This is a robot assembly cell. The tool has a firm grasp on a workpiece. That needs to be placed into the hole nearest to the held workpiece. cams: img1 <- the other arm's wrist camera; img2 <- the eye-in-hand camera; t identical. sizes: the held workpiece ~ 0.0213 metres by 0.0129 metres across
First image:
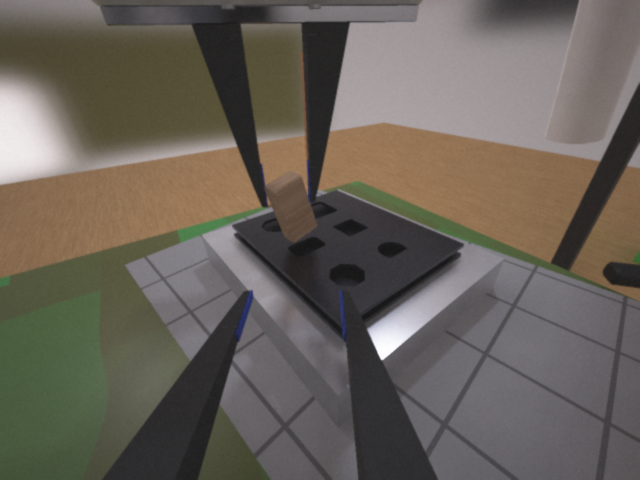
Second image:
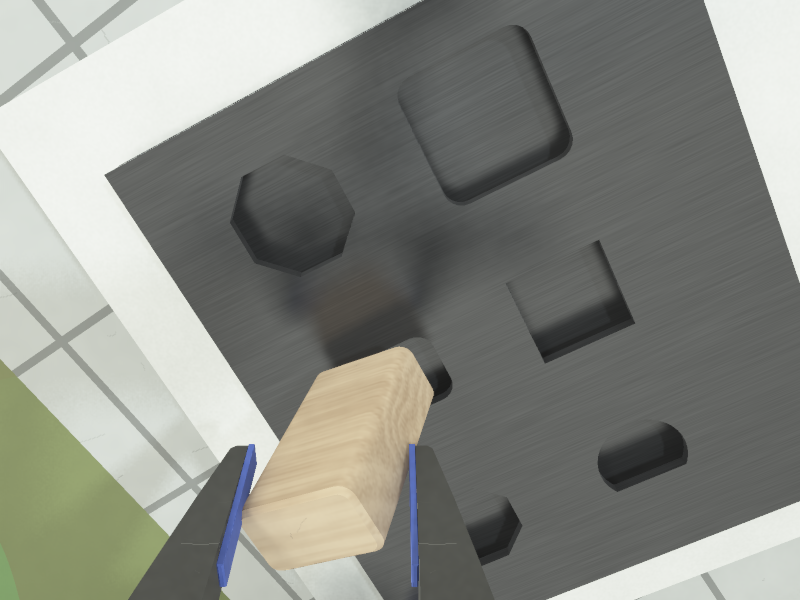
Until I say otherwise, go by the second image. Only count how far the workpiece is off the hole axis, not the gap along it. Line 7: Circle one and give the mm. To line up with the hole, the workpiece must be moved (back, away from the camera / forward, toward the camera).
Back, away from the camera, 5 mm
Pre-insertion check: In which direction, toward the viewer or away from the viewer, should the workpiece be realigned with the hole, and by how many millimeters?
Away from the viewer, 5 mm
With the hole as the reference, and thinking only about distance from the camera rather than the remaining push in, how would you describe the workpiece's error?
Closer to the camera than the target
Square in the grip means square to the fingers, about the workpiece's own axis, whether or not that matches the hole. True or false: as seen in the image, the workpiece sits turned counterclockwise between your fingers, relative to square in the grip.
True
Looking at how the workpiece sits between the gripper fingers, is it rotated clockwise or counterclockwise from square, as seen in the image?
Counterclockwise
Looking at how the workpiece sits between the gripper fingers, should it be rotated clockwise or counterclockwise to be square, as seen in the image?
Clockwise
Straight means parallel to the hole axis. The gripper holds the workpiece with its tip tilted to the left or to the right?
The tip is tilted to the right.
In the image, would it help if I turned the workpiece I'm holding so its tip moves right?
No
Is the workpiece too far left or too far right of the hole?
left
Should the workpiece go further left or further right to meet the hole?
right
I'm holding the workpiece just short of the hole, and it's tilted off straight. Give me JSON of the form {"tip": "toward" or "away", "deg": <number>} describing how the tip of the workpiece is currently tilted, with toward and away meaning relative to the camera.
{"tip": "toward", "deg": 8.2}
